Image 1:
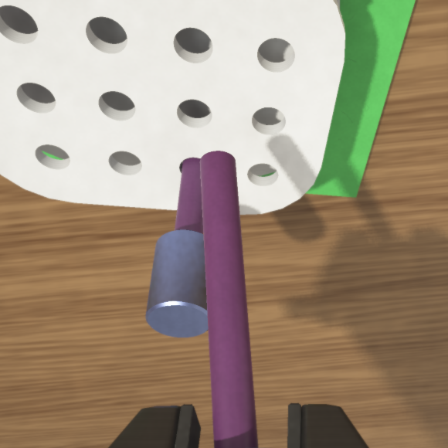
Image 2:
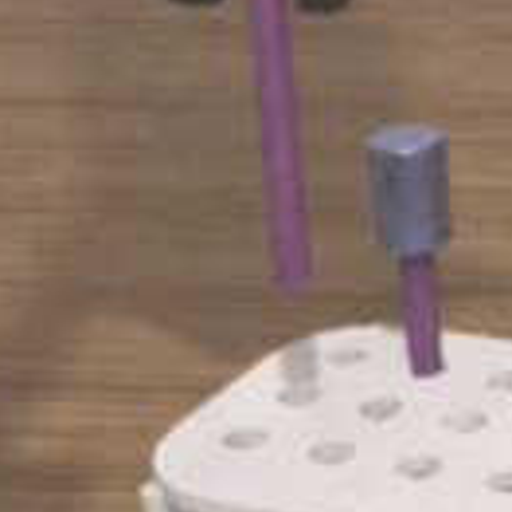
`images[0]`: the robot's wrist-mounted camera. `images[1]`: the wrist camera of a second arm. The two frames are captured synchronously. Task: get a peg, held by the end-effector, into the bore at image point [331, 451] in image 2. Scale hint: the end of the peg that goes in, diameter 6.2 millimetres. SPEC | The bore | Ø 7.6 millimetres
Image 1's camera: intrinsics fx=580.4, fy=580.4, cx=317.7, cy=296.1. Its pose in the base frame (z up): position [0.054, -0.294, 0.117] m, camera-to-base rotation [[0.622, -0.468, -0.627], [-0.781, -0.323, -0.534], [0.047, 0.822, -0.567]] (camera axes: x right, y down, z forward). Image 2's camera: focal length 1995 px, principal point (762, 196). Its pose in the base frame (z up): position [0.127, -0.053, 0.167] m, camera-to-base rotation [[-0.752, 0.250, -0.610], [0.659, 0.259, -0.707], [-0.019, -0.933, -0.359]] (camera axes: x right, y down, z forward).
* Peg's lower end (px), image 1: (217, 161)
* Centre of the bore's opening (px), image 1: (193, 45)
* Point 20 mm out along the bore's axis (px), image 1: (184, 111)
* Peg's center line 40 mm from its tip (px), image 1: (232, 384)
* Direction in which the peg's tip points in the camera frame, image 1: [-0.12, -0.91, 0.39]
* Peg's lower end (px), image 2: (293, 281)
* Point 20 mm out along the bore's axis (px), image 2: (319, 340)
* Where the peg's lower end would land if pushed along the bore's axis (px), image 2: (311, 435)
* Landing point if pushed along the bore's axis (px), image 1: (224, 66)
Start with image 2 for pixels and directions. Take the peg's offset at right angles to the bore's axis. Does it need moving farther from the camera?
No.
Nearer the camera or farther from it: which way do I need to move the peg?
Nearer the camera.
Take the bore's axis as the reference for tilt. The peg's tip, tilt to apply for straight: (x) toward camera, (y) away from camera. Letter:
y
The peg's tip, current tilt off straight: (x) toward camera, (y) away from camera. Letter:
x
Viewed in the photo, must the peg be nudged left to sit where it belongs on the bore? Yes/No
No
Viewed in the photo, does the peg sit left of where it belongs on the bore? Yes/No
Yes
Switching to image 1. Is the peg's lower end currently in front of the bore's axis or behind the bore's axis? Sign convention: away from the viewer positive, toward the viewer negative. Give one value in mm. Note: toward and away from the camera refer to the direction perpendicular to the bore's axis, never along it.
+3.3
